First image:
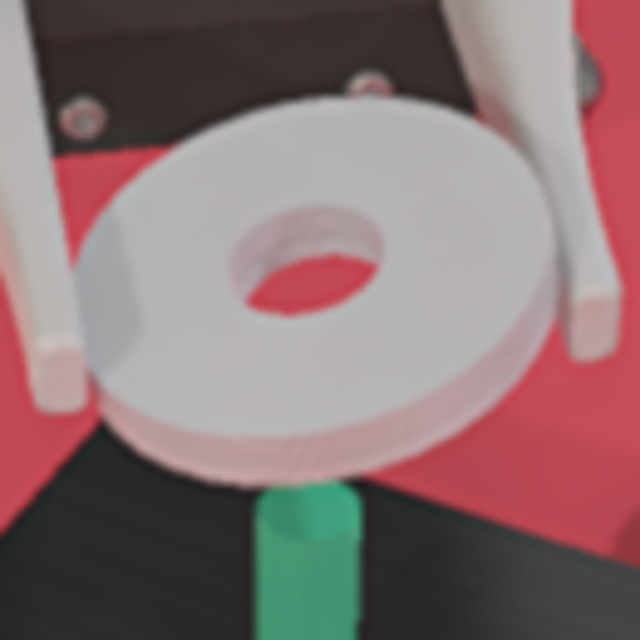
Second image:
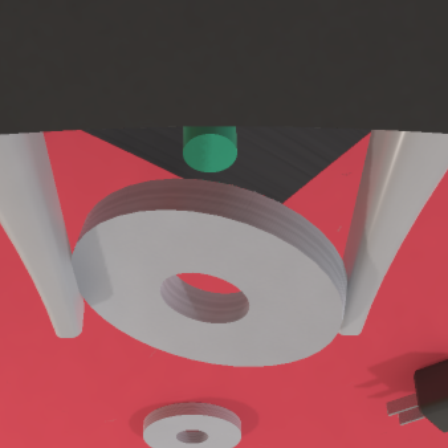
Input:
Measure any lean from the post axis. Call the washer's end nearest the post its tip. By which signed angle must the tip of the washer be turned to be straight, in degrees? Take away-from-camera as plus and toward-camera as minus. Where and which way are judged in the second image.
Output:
+3.7°
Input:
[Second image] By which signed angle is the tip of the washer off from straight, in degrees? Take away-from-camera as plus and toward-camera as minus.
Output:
-3.7°
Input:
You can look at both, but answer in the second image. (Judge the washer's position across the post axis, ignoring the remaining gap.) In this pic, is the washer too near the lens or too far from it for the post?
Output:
Too far
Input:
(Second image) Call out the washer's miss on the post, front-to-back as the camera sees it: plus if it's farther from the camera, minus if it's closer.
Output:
+2.0 mm
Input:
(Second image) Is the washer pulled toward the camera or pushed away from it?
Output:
pushed
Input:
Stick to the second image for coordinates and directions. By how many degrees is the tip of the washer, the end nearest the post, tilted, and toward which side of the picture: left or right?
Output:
12.4° to the right
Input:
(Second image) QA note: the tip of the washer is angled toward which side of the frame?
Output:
Right
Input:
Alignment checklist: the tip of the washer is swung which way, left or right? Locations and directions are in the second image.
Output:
right
